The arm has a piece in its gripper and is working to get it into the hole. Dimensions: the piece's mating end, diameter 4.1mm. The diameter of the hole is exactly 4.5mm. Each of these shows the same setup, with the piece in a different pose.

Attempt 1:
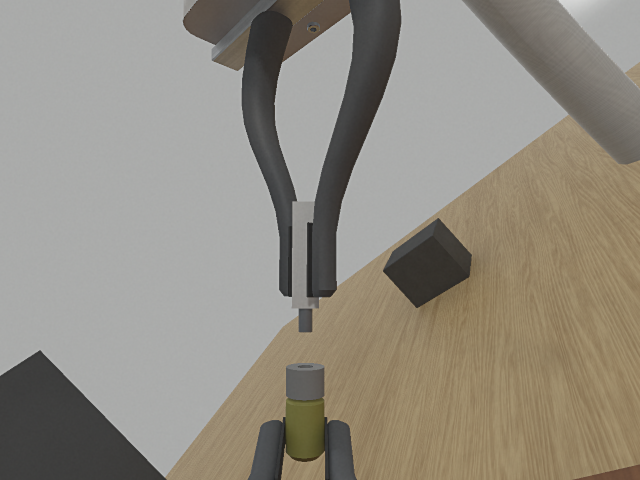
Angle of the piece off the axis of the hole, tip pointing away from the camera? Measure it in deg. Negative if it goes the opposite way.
0

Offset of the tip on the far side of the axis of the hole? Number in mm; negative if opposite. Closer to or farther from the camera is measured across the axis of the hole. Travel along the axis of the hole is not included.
0.0
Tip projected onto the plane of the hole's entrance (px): x=305, y=366

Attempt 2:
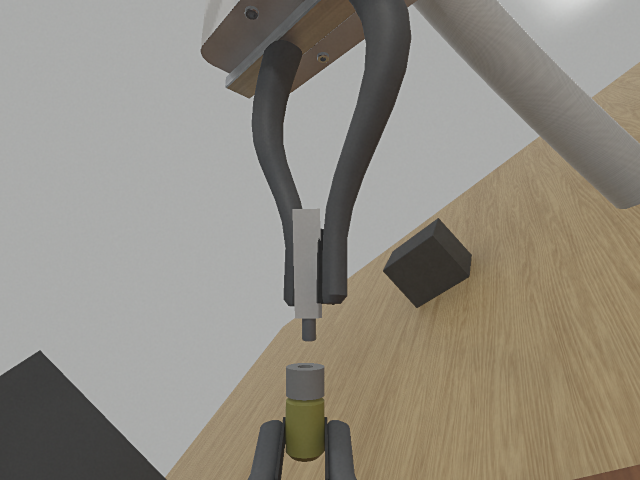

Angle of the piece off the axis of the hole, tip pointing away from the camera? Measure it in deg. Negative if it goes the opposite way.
8

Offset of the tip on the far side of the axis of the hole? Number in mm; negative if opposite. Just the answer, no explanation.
0.9
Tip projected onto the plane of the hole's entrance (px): x=309, y=365

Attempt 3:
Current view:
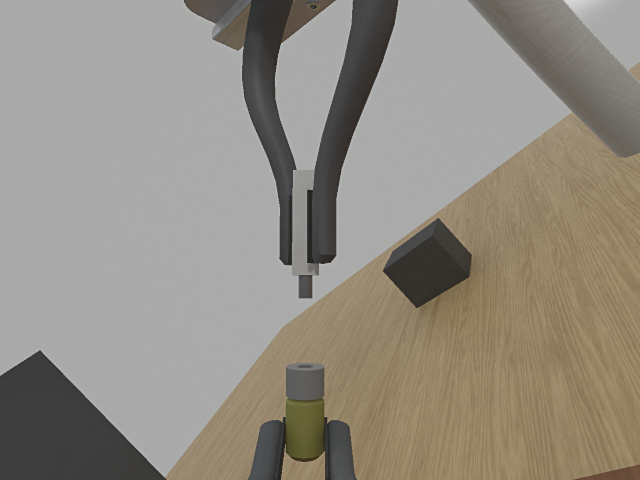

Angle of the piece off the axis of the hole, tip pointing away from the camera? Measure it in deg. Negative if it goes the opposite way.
0

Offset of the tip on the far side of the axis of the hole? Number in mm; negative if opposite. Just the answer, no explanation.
0.0
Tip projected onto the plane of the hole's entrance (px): x=305, y=366

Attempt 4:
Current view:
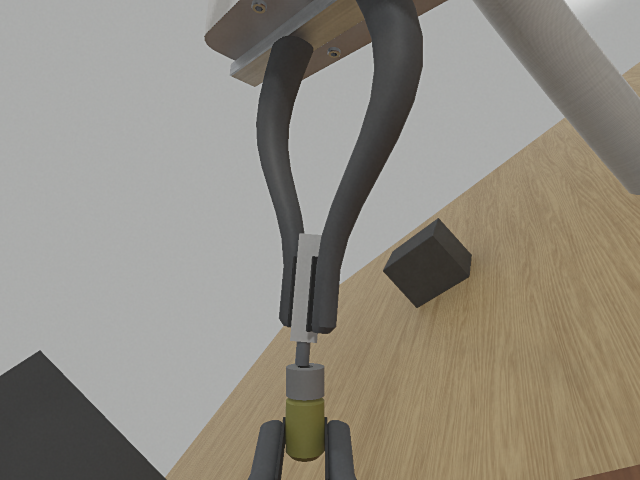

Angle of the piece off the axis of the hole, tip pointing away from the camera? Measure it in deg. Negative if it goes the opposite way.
0

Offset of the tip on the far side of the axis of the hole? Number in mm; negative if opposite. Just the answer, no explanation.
1.3
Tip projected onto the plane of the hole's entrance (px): x=301, y=365

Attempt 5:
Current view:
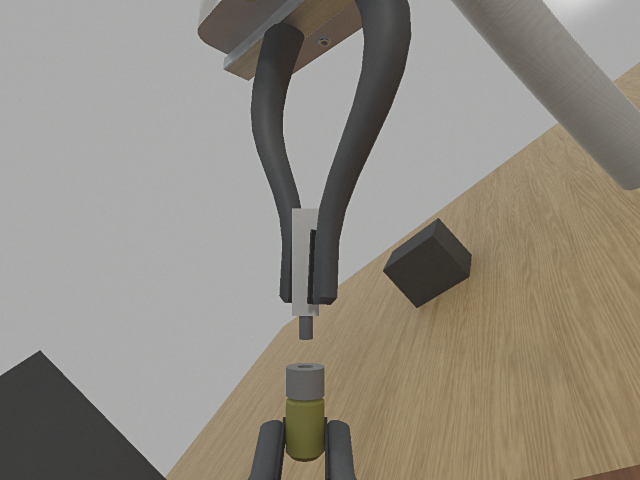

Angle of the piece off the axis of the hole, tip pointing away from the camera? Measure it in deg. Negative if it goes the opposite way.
0

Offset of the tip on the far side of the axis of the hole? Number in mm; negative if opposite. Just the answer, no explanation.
0.1
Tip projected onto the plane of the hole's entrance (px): x=305, y=366

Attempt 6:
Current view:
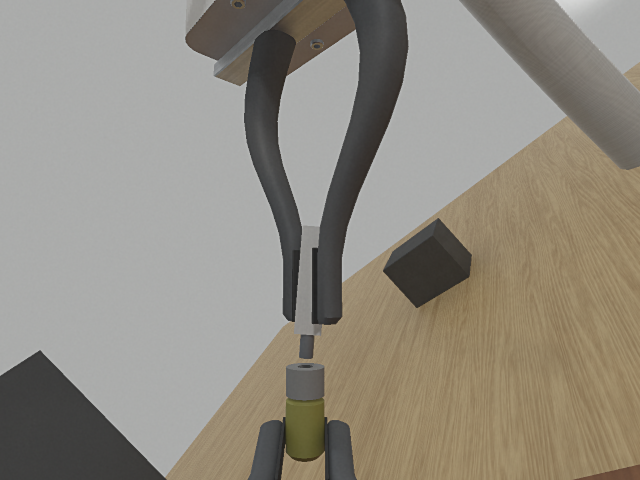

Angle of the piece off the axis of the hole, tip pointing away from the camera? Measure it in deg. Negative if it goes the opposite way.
1

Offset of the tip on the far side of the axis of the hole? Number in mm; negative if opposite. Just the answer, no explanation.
0.1
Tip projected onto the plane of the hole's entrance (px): x=305, y=366

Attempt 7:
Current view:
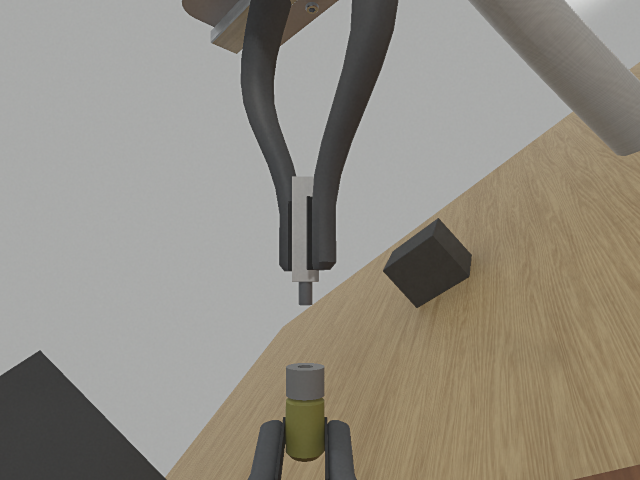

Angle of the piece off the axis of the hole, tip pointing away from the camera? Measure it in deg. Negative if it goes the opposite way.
0

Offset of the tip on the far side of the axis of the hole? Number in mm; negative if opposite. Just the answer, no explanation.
0.0
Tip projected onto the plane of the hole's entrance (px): x=305, y=366

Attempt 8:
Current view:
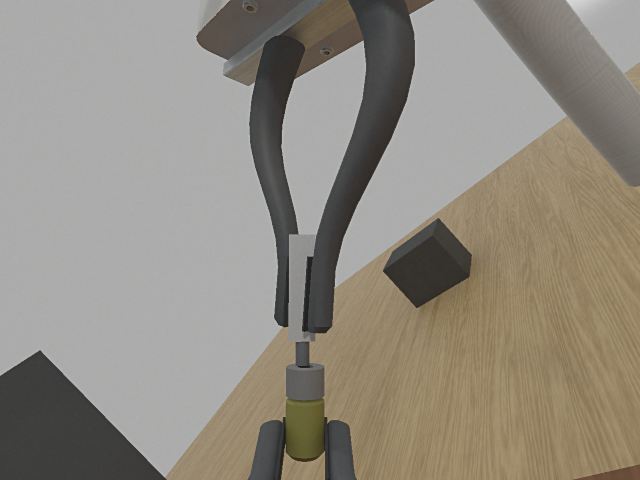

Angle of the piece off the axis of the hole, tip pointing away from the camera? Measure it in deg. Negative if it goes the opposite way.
-3

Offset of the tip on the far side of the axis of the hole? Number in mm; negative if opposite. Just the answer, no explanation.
0.8
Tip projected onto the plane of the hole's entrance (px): x=302, y=366
